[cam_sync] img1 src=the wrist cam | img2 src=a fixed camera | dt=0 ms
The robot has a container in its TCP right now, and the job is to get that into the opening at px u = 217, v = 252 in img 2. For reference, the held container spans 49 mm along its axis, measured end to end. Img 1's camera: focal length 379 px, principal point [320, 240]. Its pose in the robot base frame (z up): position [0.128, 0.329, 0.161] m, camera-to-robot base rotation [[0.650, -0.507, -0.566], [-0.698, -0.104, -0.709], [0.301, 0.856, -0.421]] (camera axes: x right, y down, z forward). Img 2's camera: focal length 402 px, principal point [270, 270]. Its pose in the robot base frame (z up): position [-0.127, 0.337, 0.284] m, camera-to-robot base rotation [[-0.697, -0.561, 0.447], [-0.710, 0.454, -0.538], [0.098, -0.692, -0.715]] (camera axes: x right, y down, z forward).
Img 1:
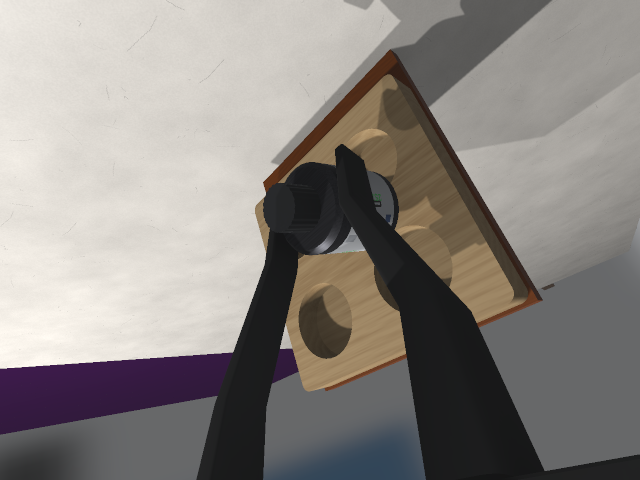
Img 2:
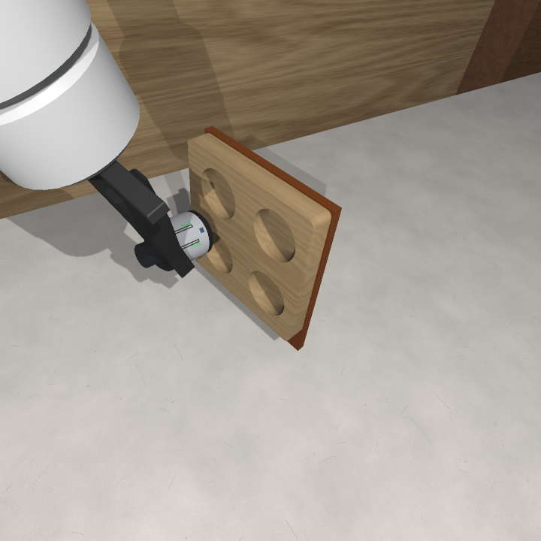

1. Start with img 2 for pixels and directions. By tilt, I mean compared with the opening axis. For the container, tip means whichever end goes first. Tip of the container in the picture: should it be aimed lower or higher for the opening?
higher
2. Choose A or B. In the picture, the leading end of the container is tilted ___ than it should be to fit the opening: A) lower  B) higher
A
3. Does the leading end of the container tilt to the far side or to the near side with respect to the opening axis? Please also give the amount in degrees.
7.6° to the far side
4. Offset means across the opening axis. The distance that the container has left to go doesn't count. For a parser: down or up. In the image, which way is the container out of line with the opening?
up
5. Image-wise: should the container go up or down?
Down
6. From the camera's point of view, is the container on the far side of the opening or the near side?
The near side
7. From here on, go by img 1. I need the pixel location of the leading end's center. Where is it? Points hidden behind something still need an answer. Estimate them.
[367, 211]
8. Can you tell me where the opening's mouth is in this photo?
[364, 167]
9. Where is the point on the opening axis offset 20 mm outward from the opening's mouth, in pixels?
[336, 156]
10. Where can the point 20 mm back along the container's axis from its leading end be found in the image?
[336, 210]
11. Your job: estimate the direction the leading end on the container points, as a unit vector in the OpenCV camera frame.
[0.69, -0.03, 0.72]
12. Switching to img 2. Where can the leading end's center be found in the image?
[199, 231]
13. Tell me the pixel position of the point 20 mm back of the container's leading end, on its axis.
[177, 240]
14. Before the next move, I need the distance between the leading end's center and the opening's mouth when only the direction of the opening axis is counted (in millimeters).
16.0
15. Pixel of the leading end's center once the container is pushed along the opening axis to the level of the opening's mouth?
[216, 222]
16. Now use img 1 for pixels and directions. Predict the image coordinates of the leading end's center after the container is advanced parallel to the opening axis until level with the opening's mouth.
[388, 216]
